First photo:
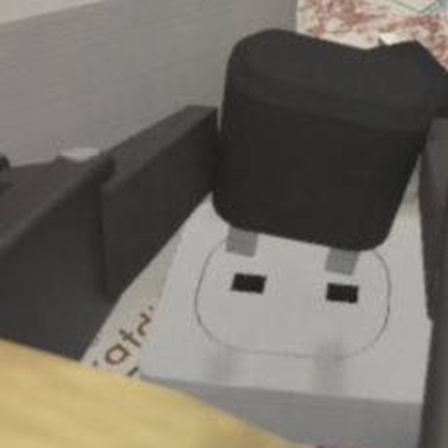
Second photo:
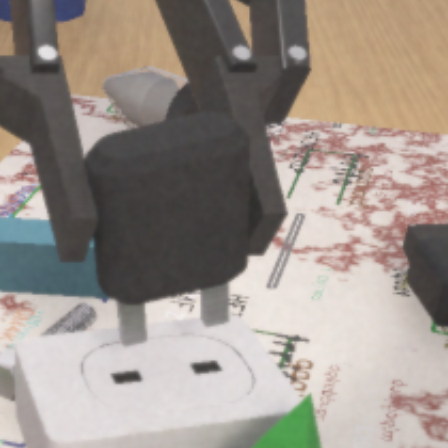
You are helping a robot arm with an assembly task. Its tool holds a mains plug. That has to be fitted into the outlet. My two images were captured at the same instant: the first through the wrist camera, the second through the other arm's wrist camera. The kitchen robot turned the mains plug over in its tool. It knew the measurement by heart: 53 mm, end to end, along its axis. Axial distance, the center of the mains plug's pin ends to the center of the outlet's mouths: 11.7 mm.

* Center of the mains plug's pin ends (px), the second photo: [174, 332]
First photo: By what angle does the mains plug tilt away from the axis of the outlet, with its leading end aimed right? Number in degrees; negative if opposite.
-8
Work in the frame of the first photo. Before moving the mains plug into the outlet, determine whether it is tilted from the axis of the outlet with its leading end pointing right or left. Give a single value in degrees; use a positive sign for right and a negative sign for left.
-8
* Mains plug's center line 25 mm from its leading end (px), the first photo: [309, 180]
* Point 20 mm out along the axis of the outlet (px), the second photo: [173, 306]
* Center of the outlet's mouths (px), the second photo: [166, 372]
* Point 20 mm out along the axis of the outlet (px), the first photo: [298, 232]
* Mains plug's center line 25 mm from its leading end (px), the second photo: [170, 246]
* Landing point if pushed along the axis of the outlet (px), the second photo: [170, 369]
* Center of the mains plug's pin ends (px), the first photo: [290, 258]
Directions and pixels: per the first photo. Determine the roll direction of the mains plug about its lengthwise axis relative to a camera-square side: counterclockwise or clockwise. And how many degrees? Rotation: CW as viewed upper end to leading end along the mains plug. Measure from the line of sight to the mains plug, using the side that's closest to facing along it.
3 degrees counterclockwise
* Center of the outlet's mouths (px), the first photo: [295, 288]
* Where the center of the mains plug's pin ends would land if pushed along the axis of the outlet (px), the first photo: [289, 290]
